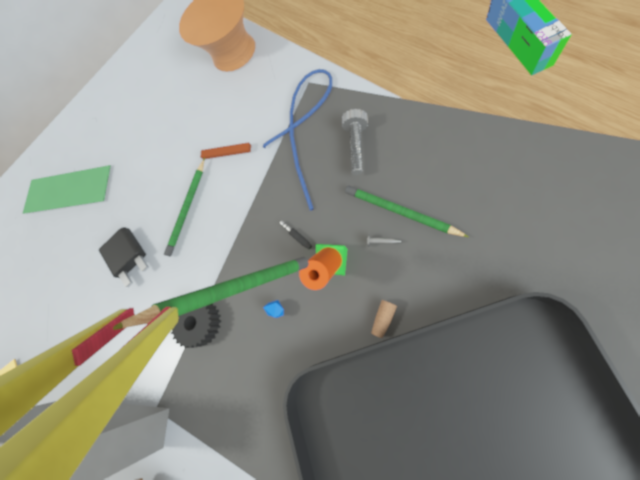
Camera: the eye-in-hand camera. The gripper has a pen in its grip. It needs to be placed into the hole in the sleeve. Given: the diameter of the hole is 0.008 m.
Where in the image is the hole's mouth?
[313, 275]
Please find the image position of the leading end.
[304, 262]
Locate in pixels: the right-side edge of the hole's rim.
[319, 275]
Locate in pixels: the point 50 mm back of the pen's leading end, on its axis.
[244, 283]
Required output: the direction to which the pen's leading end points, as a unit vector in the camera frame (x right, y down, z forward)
[0.53, -0.12, 0.84]
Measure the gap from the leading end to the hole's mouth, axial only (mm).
17.4 mm
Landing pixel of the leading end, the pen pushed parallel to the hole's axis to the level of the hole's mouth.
[313, 255]
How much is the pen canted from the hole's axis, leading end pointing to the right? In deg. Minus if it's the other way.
17
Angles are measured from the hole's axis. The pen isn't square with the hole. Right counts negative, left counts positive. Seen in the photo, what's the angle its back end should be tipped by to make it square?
-17°
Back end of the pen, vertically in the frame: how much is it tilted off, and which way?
2°, up
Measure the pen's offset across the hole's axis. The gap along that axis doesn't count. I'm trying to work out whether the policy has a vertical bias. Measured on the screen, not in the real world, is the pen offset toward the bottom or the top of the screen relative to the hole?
Top
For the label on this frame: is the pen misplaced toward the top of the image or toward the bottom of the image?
Top
